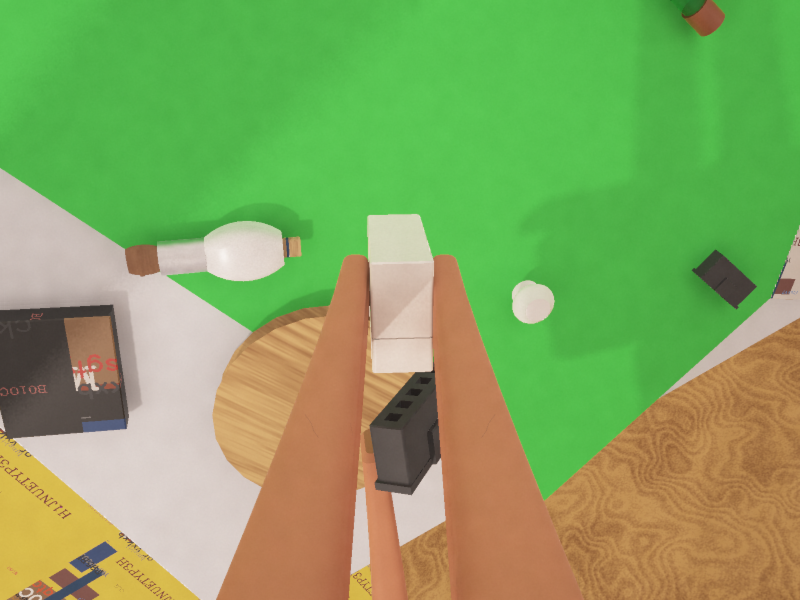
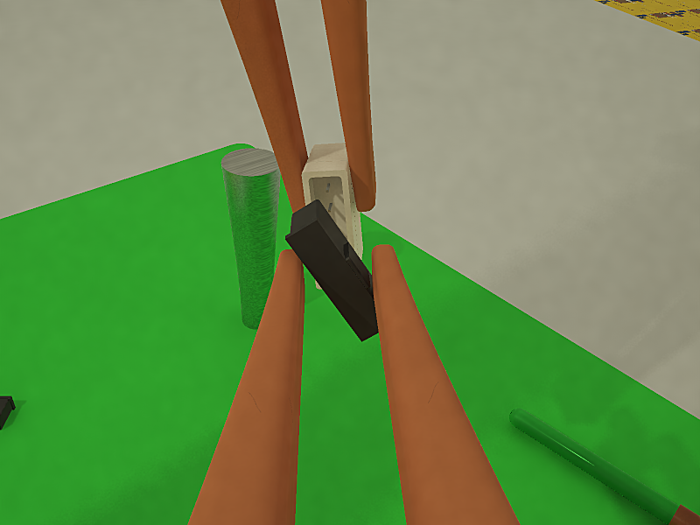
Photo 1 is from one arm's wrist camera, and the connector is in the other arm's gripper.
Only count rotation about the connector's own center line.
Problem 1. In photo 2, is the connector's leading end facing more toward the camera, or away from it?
Away
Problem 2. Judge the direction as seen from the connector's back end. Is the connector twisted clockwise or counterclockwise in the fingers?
Counterclockwise
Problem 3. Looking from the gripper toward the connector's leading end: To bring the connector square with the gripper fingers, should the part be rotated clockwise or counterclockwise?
Clockwise
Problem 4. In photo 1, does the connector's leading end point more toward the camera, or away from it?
Toward
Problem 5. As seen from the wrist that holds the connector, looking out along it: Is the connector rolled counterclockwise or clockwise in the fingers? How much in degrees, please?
30° counterclockwise
